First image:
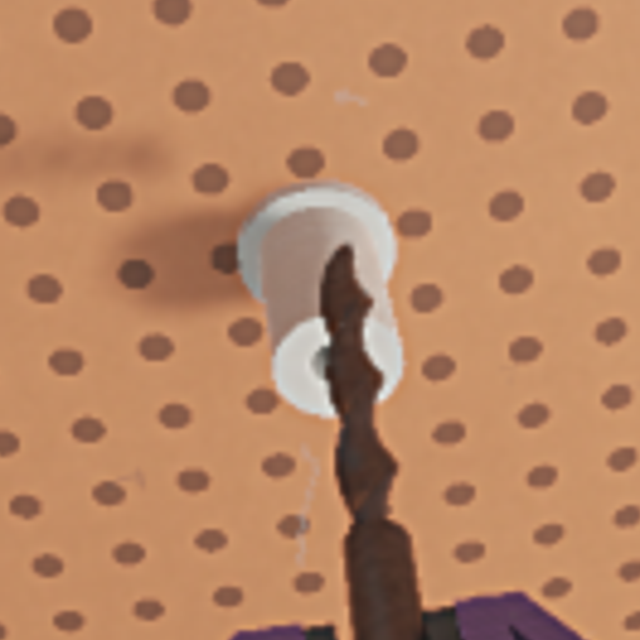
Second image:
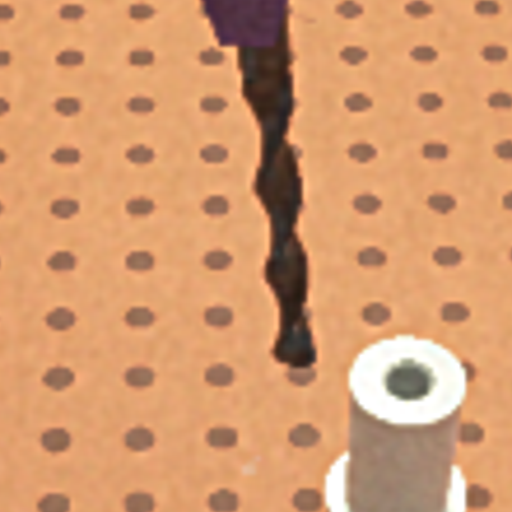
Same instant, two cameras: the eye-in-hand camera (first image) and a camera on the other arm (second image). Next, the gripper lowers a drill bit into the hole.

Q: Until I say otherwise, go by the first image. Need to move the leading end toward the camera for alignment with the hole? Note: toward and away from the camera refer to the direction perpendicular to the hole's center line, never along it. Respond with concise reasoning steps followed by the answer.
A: The first image: leading end at (342, 265), hole at (338, 365)
The second image: leading end at (294, 358), hole at (408, 380)
Let g be the gap along the axis, d the offset away from the first image's camera, and s the offset to the right in the first image
s ≈ 2.2 mm
In the first image it looks -9.1 mm out along the axis: 0.61 g + 0.79 d - 0.01 s = -9.1
In the second image it looks -12.7 mm across the axis (right is positive): 0.99 d - 0.15 s = -12.7
Solving: g = 1.3 mm, d = -12.5 mm
Answer: no

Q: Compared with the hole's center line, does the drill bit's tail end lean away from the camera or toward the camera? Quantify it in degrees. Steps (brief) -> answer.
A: Leading end at (342, 265)
30 mm back along its center line: (365, 455)
If it were straight, that would be at (389, 478)
The difference has a component of 25.5 px toward the camera
At about 9.67 px/mm, that's 25.5 / 9.67 = 2.6 mm
Its tail end leans asin(2.6 / 30) = 5° that way, so its leading end points away from the camera
Answer: toward, 5 degrees

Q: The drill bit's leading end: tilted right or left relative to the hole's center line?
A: right
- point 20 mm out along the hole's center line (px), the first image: (366, 502)
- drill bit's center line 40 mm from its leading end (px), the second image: (265, 73)
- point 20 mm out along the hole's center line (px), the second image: (422, 245)
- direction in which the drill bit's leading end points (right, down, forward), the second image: [0.07, 0.50, 0.86]
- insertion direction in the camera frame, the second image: [-0.02, 0.54, 0.84]
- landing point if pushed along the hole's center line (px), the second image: (293, 367)
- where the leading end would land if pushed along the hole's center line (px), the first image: (340, 257)

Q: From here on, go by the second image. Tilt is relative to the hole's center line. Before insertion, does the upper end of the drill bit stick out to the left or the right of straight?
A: left

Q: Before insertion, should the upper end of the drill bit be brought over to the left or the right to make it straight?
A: right
